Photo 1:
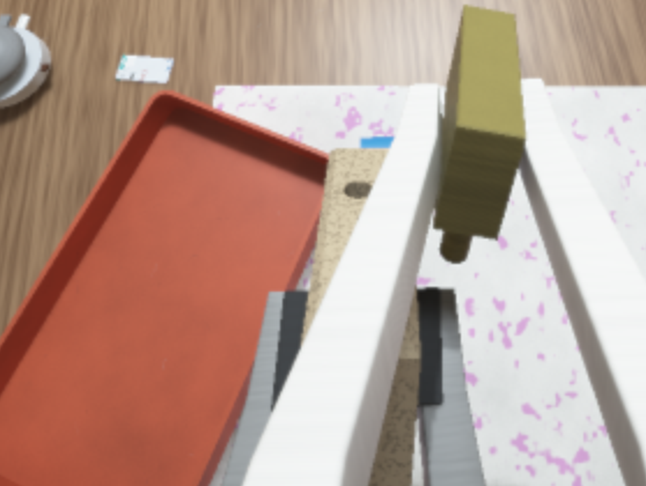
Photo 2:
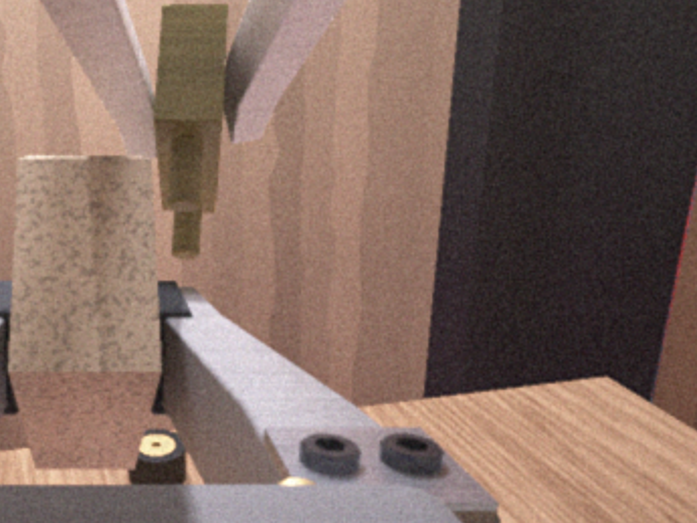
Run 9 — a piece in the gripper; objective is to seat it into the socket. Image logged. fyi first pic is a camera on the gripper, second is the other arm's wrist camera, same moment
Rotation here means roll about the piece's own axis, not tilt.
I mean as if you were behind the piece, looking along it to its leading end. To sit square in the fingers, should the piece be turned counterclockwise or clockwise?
Counterclockwise
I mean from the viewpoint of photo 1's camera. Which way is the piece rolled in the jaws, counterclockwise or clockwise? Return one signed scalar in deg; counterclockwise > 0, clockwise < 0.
-2
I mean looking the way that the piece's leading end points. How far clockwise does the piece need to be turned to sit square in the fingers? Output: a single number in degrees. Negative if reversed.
-2
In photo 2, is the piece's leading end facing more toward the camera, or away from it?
Toward
